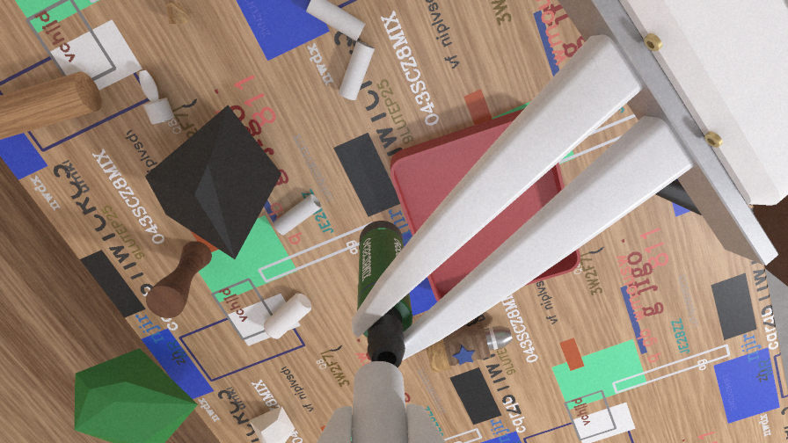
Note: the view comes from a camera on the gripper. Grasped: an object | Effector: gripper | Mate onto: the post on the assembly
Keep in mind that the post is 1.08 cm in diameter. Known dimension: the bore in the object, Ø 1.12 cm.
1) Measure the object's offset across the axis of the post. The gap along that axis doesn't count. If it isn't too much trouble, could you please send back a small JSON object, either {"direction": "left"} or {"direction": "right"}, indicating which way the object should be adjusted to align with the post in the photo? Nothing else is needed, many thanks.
{"direction": "right"}
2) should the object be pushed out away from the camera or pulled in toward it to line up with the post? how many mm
pulled in toward the camera, 3.5 mm
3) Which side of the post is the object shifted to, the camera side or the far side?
The far side, 3.5 mm.
